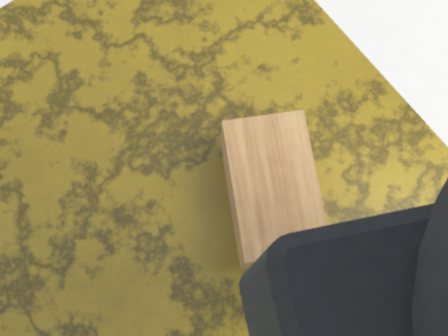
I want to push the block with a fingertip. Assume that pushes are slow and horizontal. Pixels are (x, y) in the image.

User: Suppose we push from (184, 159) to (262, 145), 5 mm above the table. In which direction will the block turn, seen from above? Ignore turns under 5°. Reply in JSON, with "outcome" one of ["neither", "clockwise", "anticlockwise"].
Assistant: {"outcome": "clockwise"}
